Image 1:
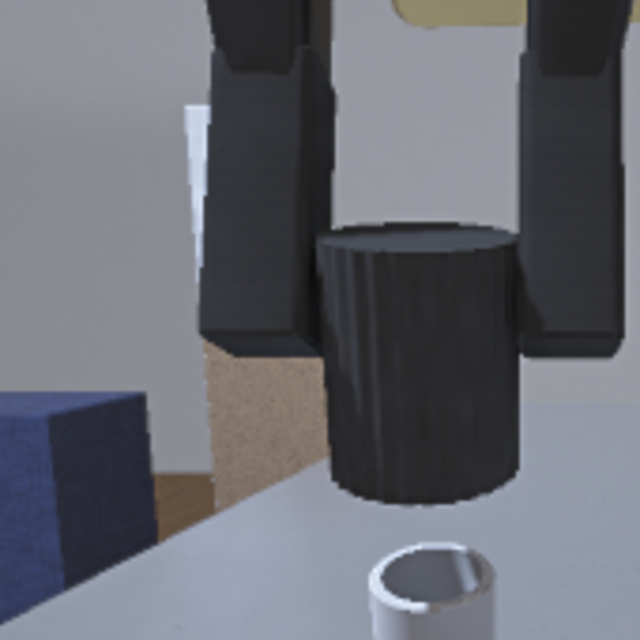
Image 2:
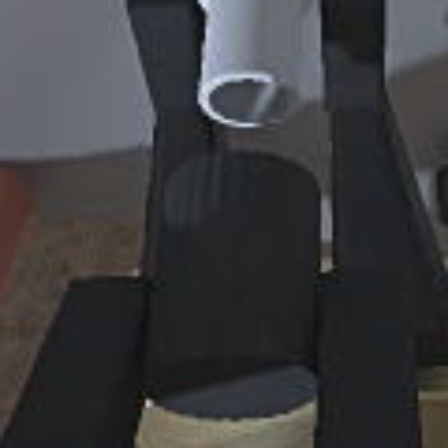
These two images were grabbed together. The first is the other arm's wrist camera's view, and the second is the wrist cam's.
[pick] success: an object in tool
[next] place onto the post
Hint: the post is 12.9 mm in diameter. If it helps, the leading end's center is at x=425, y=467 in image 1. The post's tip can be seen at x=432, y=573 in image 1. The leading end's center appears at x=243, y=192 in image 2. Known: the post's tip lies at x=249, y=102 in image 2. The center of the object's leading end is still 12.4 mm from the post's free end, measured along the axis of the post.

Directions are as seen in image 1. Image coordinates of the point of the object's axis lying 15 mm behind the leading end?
x=421, y=319
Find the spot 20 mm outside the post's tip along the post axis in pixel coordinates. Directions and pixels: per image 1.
x=423, y=395
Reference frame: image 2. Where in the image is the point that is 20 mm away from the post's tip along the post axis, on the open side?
x=240, y=252
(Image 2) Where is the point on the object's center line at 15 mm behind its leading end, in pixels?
x=236, y=315
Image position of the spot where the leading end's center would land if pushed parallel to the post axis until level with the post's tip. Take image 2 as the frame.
x=249, y=103
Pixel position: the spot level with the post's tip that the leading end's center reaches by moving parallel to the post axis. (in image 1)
x=431, y=574
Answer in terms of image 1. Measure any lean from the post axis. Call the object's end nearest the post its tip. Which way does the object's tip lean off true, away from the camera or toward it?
Toward
